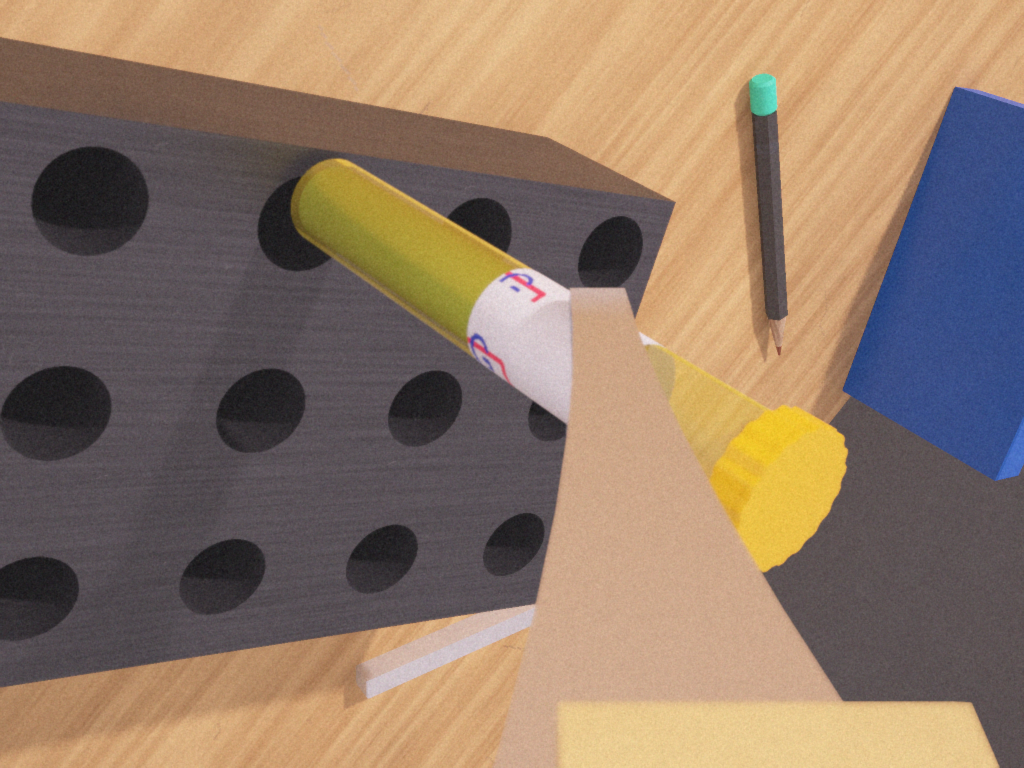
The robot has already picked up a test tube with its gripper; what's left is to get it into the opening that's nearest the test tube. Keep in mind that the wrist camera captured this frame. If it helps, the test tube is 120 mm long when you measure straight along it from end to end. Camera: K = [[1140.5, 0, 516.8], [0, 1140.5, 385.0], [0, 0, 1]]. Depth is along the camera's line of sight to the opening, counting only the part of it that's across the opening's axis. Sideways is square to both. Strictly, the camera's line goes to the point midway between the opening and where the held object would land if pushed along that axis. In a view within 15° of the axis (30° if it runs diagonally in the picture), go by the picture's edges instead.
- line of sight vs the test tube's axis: 36°
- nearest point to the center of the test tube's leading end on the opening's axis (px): (310, 228)
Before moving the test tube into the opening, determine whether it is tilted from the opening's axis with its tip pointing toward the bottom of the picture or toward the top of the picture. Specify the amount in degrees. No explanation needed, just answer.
2° down
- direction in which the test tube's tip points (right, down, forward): [-0.62, -0.44, 0.65]
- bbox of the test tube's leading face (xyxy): [292, 161, 361, 237]
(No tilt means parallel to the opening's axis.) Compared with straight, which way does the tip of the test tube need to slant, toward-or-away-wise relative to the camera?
Away from the camera
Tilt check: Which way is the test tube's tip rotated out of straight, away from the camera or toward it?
The tip is rotated 3° toward the camera.
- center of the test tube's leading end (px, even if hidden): (327, 200)
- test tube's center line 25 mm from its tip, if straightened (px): (388, 245)
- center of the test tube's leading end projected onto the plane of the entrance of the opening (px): (322, 196)
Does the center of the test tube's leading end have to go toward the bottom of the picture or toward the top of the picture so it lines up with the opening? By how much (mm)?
7 mm down
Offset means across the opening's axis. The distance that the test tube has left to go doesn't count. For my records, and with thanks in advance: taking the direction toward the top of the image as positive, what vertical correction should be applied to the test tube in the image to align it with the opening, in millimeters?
-7 mm
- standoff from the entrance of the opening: 2 mm
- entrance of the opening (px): (305, 224)
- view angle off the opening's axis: 33°
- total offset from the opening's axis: 7 mm
